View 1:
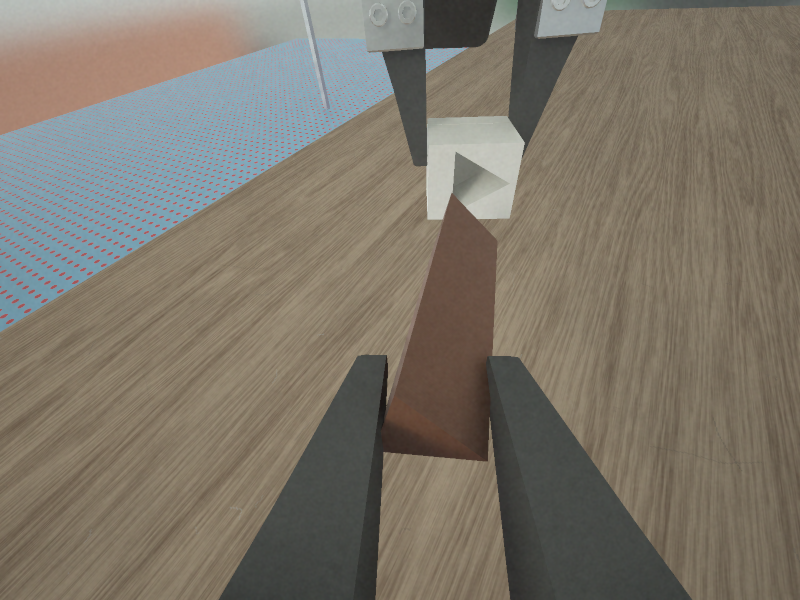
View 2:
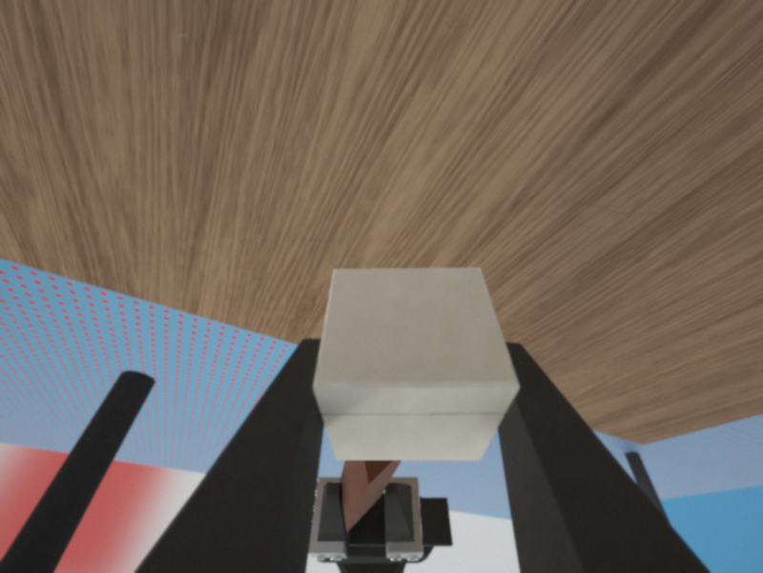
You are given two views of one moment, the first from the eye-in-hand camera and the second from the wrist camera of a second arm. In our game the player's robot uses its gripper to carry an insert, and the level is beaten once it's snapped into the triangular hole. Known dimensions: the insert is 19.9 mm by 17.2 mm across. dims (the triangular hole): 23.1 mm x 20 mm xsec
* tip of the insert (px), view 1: [459, 228]
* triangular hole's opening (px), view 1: [472, 184]
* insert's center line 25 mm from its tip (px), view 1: [449, 281]
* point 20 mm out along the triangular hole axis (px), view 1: [479, 211]
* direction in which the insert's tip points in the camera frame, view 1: [0.23, -0.66, 0.72]
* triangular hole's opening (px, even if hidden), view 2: [404, 400]
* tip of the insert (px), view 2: [380, 445]
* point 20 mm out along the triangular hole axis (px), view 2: [402, 433]
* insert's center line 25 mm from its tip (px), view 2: [368, 472]
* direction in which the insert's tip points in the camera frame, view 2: [0.17, -0.72, -0.67]
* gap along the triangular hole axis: 29.7 mm
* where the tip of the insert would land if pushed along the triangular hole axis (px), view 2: [377, 399]
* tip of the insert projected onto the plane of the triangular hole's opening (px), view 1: [452, 185]
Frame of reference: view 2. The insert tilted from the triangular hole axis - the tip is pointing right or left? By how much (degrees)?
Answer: 11° right
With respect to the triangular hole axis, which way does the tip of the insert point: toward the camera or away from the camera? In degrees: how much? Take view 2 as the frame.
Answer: 1° away
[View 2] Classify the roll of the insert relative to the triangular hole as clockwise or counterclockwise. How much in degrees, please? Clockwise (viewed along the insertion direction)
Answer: 14° clockwise
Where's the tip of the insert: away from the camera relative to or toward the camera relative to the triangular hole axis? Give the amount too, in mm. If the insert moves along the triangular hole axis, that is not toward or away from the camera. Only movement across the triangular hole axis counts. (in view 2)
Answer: 0.1 mm away
